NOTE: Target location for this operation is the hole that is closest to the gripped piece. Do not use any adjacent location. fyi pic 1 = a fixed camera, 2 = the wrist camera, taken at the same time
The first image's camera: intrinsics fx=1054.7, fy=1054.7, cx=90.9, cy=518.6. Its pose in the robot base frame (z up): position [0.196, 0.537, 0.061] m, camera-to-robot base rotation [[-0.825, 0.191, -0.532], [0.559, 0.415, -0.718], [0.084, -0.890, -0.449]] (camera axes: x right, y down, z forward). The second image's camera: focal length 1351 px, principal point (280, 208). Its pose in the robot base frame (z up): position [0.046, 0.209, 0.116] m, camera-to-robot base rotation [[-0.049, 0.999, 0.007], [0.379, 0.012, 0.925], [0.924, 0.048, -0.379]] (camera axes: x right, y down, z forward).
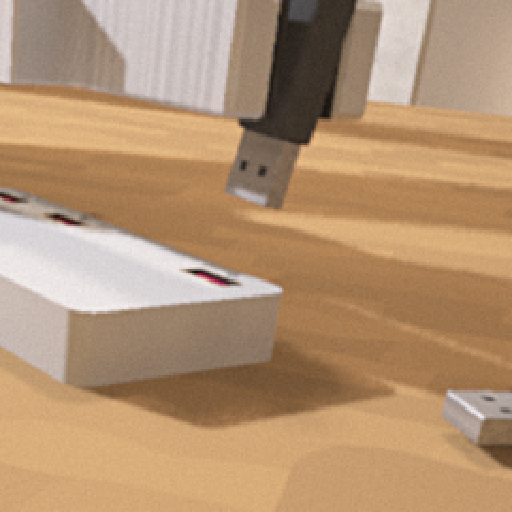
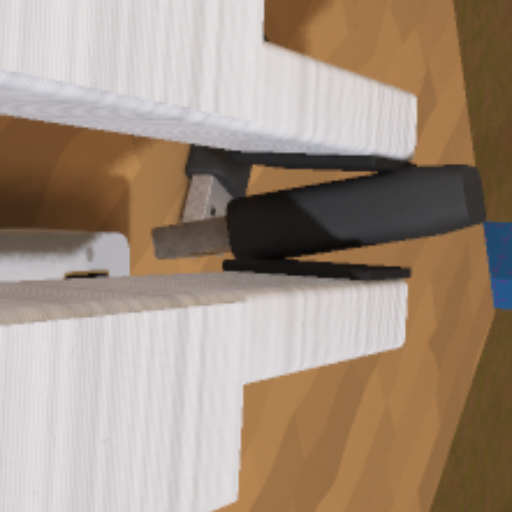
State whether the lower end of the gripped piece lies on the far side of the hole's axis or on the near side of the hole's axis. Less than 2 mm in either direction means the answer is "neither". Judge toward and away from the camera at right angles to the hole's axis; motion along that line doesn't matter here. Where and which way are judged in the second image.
neither
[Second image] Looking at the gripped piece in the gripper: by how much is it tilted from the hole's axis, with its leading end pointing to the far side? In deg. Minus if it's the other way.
-1
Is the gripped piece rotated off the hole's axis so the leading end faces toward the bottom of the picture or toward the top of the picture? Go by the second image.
down
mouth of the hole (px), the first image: (210, 277)
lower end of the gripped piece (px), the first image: (251, 201)
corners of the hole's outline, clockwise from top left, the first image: (180, 269), (200, 268), (242, 284), (222, 286)
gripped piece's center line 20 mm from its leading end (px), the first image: (286, 91)
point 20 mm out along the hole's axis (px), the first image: (225, 168)
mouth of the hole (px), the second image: (86, 290)
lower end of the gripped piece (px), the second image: (170, 243)
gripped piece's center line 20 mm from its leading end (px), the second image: (297, 222)
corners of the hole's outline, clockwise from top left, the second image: (64, 275), (107, 272), (105, 304), (63, 309)
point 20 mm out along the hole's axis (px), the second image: (206, 300)
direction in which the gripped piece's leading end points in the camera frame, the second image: [-0.93, 0.16, 0.34]
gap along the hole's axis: 13.9 mm
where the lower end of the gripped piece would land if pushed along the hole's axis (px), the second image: (87, 238)
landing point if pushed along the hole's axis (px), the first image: (240, 274)
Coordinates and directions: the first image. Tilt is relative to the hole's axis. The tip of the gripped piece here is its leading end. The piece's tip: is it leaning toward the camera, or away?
toward
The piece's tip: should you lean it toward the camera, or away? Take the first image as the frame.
away
